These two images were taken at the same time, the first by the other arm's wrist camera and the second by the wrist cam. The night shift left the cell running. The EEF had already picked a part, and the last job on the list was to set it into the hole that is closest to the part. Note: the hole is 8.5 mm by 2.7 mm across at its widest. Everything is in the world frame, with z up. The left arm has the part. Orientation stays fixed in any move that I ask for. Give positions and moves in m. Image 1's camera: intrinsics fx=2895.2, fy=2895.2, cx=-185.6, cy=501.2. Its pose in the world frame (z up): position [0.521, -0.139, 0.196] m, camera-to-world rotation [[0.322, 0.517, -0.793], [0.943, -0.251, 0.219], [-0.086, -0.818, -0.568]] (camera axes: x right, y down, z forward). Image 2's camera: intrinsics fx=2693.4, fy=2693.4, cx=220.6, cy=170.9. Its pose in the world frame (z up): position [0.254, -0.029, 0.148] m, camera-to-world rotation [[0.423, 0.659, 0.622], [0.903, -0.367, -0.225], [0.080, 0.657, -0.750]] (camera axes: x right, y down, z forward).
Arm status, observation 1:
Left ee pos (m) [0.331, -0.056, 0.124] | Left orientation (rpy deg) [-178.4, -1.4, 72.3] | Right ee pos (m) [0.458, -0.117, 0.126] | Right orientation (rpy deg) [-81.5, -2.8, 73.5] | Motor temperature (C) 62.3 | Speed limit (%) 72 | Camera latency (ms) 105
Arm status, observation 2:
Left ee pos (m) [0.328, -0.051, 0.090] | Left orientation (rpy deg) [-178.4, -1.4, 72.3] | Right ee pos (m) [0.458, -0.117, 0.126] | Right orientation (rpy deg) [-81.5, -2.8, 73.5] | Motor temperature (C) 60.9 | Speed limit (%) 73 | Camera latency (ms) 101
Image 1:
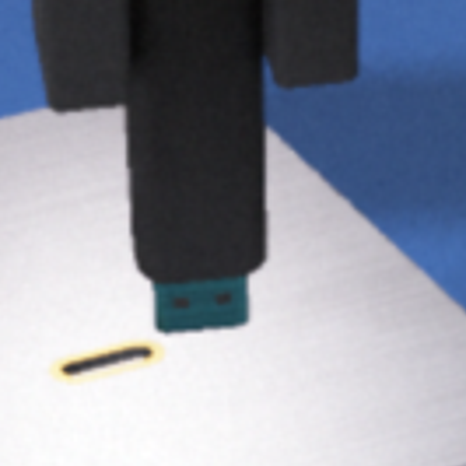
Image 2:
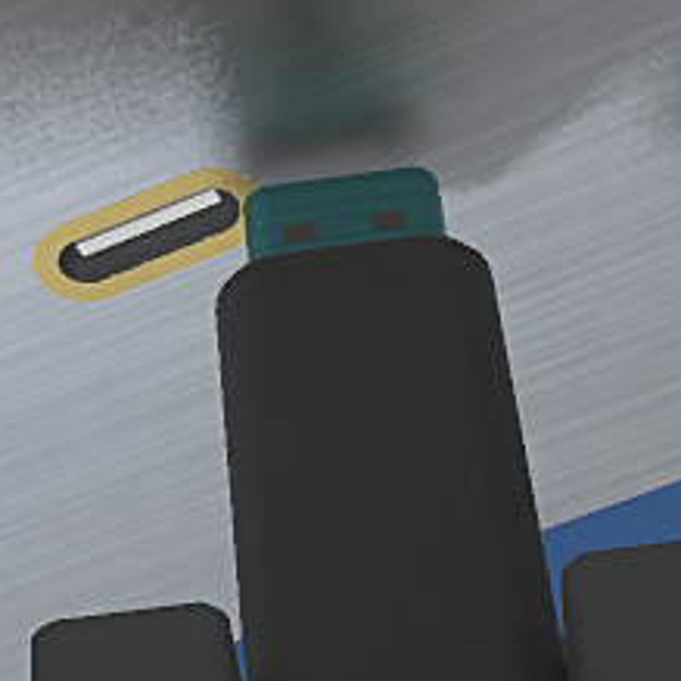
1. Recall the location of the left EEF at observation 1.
[0.331, -0.056, 0.124]
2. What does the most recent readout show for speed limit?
73%
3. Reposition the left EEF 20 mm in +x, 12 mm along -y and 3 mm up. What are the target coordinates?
[0.348, -0.063, 0.093]
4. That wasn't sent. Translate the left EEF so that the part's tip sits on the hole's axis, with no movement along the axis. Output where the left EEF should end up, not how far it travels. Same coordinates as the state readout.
[0.327, -0.060, 0.090]
